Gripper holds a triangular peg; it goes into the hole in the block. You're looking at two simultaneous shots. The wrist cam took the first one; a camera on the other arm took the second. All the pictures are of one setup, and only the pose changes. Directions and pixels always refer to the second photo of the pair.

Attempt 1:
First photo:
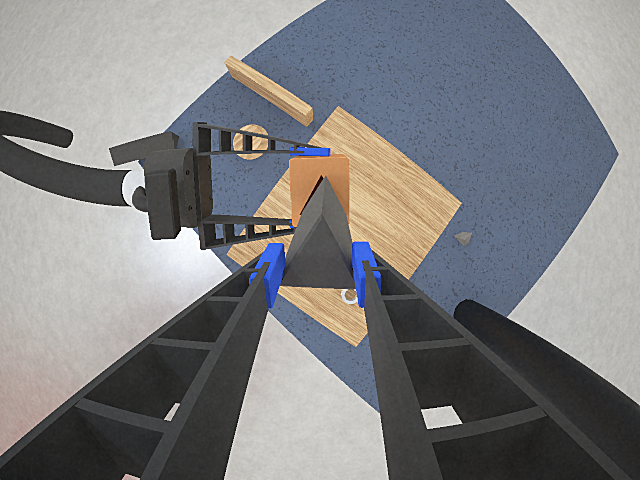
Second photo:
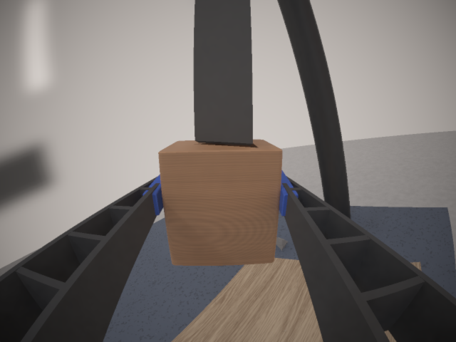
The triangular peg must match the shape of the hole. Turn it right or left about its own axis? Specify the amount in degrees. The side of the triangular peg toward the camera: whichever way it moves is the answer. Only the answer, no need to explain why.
4 degrees right

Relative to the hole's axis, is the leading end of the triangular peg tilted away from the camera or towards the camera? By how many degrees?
0 degrees

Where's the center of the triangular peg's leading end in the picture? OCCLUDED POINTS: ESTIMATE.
(231, 142)

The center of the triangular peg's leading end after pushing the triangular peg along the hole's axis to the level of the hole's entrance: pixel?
(231, 142)

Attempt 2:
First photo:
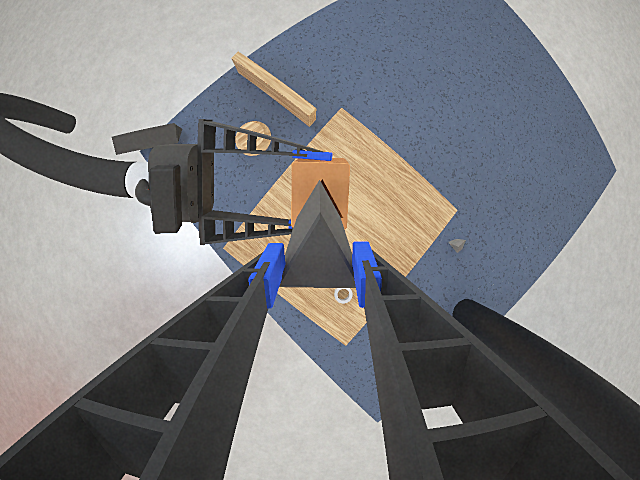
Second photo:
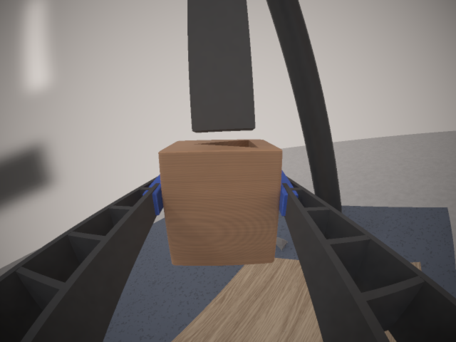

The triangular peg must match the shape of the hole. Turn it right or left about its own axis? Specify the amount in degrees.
1 degree left

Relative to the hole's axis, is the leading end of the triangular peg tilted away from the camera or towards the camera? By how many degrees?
2 degrees towards

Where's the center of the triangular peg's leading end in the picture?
(230, 130)

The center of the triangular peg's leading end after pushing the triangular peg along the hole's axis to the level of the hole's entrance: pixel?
(230, 143)

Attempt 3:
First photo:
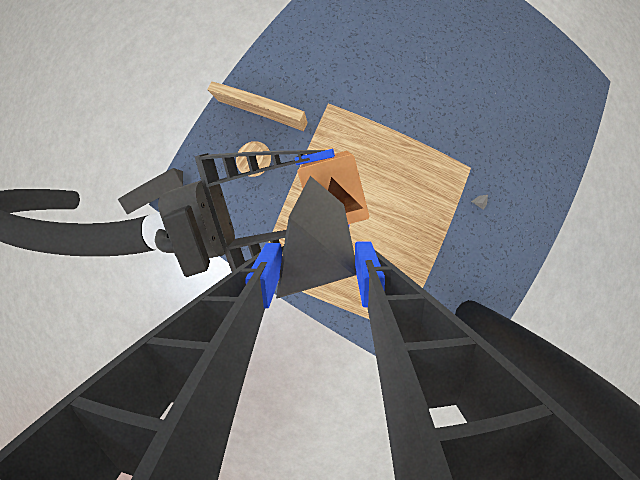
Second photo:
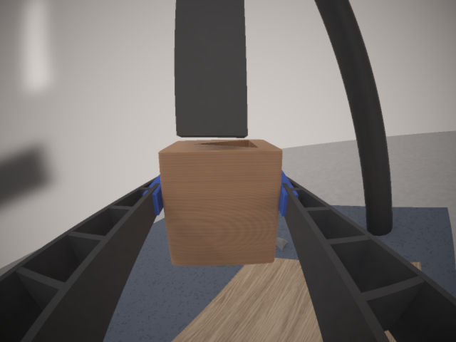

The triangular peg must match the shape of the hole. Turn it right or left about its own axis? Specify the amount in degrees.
3 degrees left

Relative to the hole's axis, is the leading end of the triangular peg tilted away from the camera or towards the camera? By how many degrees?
0 degrees

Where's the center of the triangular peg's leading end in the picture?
(219, 135)

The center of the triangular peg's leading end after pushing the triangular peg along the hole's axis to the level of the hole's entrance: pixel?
(219, 147)
